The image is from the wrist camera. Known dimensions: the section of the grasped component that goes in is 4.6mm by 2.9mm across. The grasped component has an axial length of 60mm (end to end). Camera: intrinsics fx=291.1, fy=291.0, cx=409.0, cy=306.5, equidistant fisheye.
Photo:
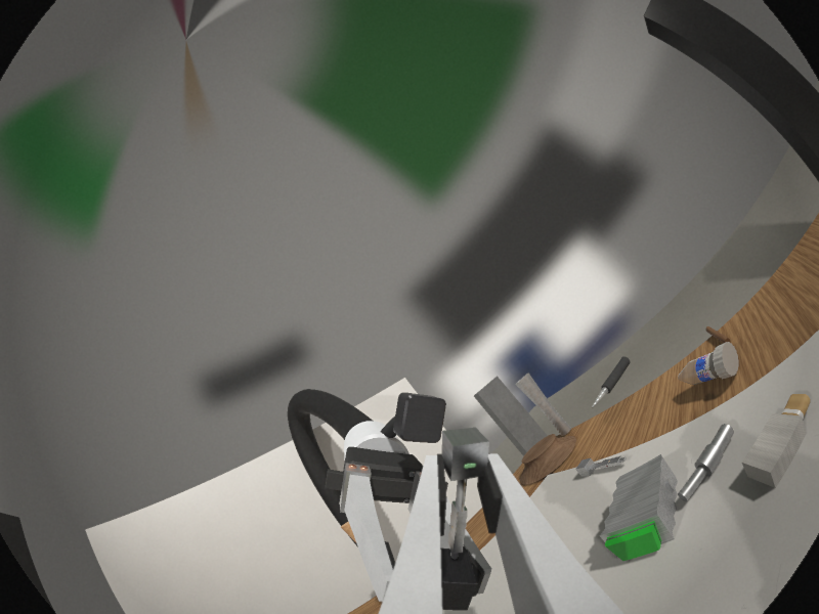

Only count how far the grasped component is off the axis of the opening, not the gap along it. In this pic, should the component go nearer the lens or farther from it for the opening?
Farther
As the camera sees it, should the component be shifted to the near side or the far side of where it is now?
the far side
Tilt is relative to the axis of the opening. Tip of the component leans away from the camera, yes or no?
Yes
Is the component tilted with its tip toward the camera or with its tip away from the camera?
It's tilted 16° with its tip away from the camera.
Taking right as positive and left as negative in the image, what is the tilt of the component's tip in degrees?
5°
